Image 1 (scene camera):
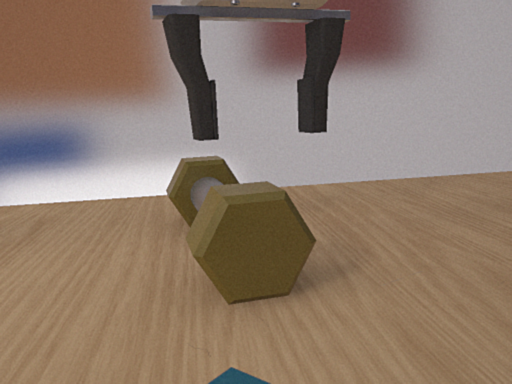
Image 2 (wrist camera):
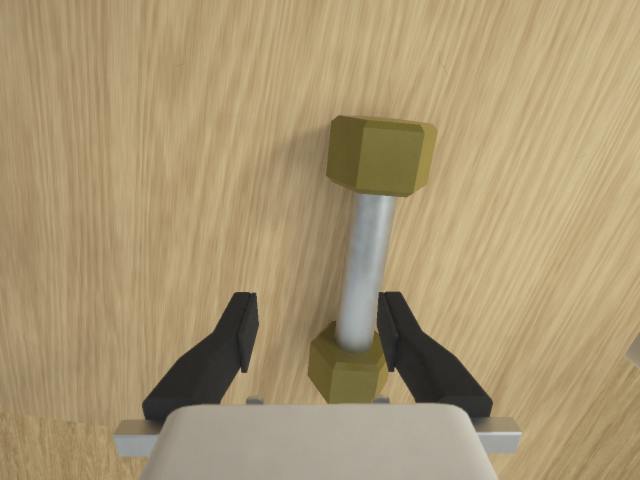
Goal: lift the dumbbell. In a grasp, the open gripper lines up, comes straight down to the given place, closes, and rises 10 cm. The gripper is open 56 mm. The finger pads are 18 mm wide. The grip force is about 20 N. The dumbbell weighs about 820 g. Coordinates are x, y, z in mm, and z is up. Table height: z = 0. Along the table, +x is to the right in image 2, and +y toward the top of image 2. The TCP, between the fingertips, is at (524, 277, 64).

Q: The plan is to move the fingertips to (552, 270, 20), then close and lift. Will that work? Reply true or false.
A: true
